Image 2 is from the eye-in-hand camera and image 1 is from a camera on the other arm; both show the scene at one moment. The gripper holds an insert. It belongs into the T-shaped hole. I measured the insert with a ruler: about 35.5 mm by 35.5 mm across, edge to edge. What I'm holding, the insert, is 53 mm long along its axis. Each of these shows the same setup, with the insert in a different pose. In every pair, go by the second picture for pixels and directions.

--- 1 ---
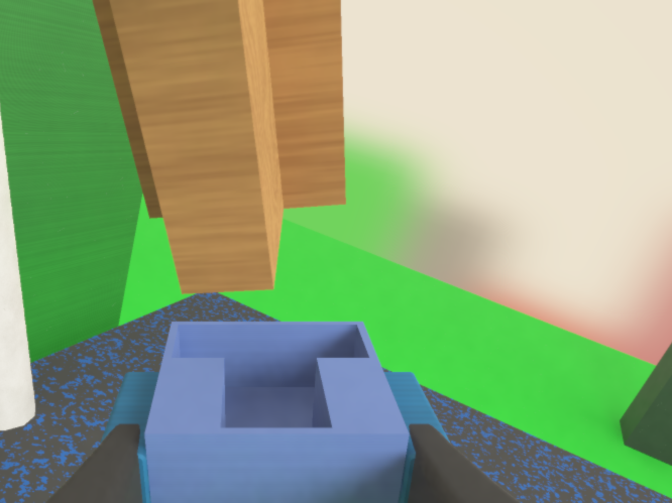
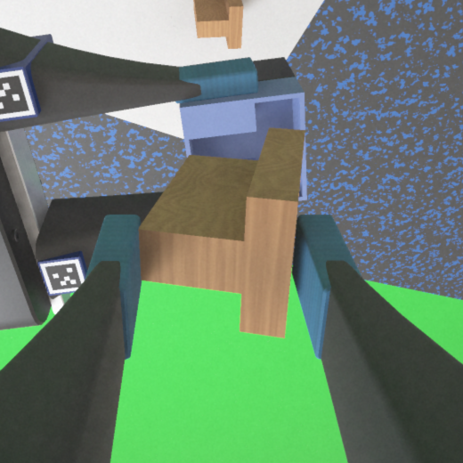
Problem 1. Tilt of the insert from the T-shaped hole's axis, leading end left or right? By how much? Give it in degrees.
Right, 11.3 deg
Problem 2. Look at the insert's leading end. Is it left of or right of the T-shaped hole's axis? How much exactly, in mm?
Left, 3 mm
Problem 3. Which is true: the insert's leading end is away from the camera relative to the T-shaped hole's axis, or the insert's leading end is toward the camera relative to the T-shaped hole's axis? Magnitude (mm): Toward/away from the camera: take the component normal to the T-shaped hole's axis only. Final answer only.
Toward, 6 mm
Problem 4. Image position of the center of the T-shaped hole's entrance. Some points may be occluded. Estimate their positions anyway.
x=246, y=156
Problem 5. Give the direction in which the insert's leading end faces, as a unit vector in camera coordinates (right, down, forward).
[0.22, -0.39, 0.89]

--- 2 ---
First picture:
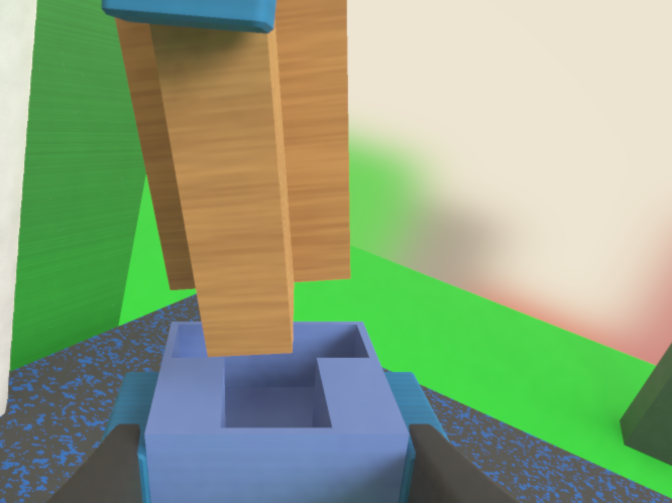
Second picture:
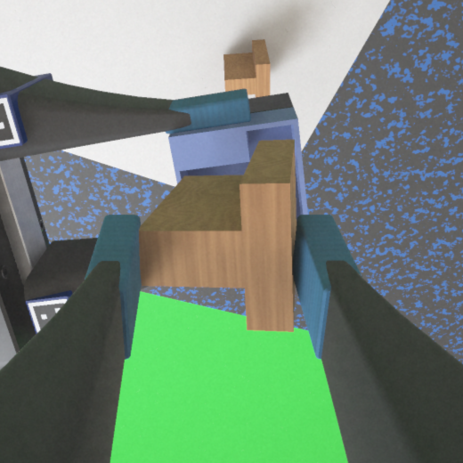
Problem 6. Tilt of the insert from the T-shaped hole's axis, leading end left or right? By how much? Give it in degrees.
Right, 6.1 deg
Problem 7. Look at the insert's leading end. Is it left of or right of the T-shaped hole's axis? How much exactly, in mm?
0 mm
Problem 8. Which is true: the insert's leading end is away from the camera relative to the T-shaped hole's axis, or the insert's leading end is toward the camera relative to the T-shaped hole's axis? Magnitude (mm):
Toward, 3 mm
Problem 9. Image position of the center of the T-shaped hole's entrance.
x=241, y=188
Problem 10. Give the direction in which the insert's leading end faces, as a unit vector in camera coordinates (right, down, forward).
[0.20, -0.27, 0.94]

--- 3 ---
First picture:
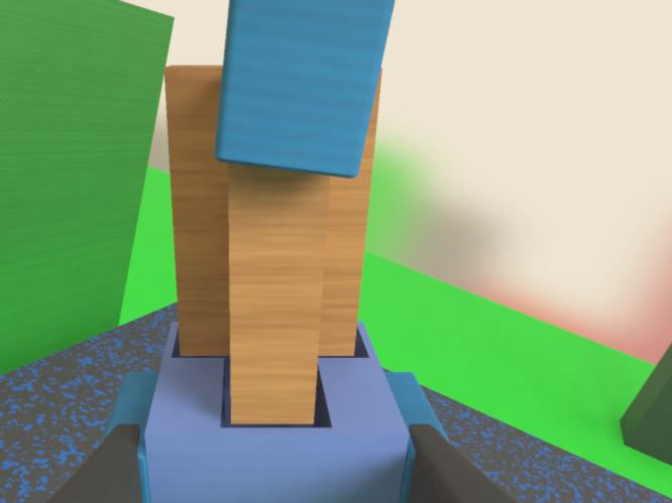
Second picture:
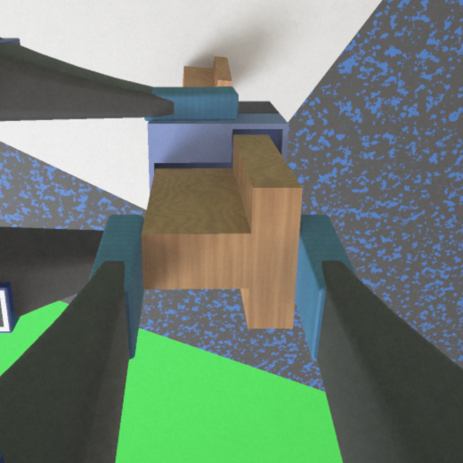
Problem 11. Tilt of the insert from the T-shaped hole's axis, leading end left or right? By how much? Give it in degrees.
Left, 0.6 deg
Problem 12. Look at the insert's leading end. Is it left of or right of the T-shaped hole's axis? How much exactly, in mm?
Left, 2 mm
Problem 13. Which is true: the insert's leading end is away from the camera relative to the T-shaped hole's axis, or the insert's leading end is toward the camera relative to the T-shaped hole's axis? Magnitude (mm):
Toward, 1 mm
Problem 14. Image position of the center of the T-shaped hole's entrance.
x=217, y=190
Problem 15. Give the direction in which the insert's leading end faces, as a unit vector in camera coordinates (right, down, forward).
[-0.01, -0.32, 0.95]

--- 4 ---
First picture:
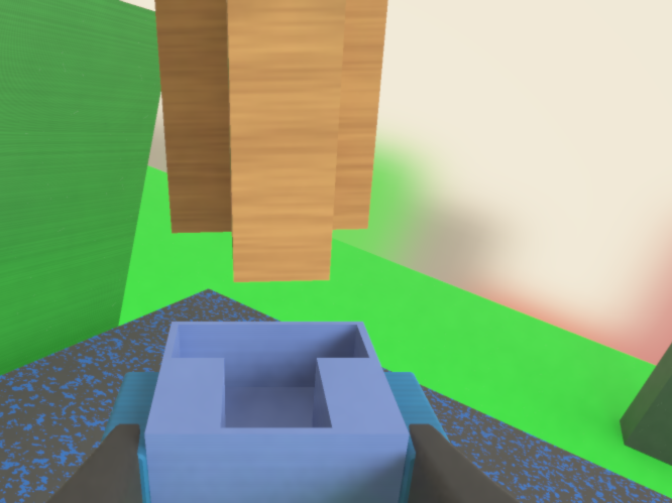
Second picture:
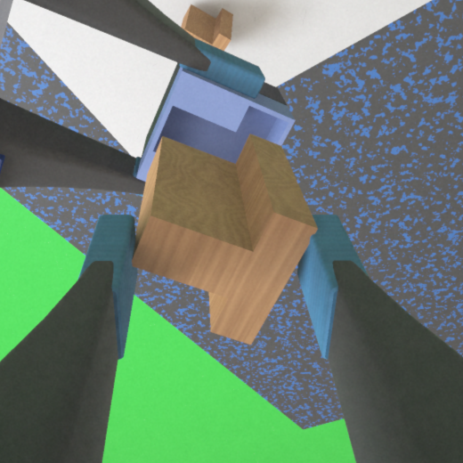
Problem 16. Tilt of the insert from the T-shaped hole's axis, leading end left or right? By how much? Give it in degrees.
Left, 0.3 deg
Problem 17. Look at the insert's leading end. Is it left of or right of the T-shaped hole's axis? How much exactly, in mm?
Left, 3 mm
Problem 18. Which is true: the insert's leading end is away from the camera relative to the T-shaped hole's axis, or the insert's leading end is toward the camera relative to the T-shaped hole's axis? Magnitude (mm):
Toward, 2 mm
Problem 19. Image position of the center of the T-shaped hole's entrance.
x=213, y=149
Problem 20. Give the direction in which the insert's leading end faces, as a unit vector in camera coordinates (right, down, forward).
[0.00, -0.43, 0.90]

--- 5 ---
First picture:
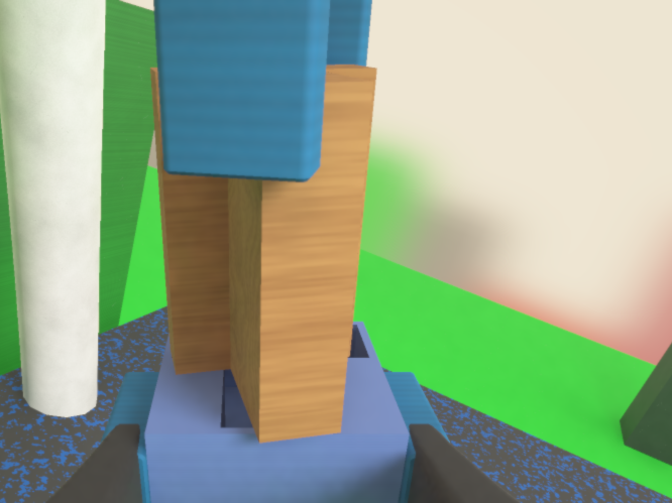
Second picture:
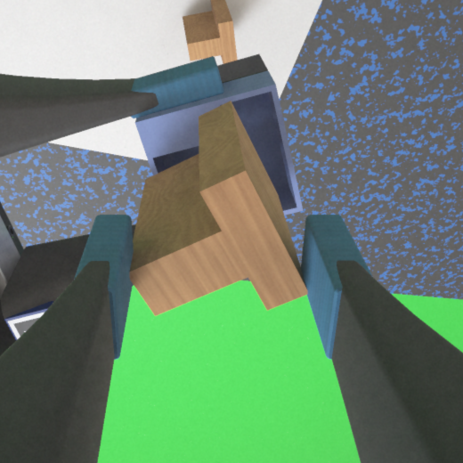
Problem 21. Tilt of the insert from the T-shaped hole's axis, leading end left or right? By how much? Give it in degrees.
Right, 0.2 deg
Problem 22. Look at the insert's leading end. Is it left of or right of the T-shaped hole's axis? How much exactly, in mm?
Left, 6 mm
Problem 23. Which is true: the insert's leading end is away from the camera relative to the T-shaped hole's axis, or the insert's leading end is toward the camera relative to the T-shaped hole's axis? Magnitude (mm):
Away, 1 mm
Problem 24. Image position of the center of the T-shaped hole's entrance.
x=222, y=168
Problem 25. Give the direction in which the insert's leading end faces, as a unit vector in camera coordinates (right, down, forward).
[0.00, -0.44, 0.90]

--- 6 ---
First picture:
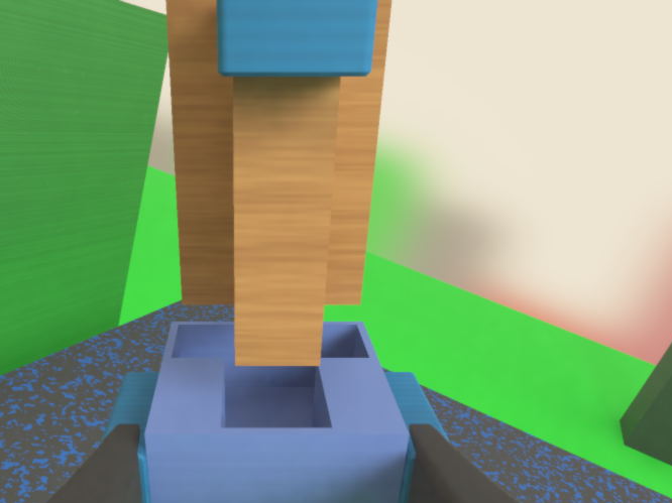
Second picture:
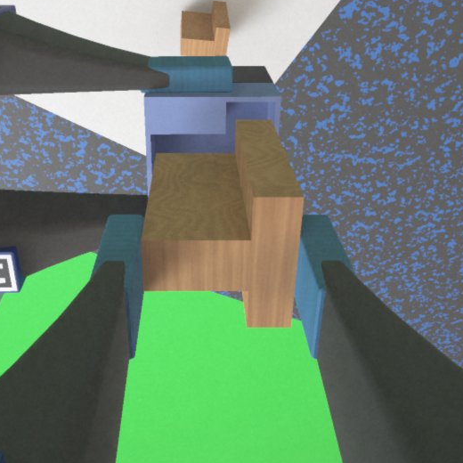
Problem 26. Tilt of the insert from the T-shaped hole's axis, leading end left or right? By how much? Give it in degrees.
0.0 deg
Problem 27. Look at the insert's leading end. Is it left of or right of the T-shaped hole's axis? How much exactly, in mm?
0 mm
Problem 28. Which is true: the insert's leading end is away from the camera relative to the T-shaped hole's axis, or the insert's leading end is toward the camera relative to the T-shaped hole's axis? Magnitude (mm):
0 mm
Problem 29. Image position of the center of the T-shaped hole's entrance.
x=211, y=160
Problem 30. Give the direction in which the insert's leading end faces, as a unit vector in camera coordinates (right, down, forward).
[0.00, -0.44, 0.90]
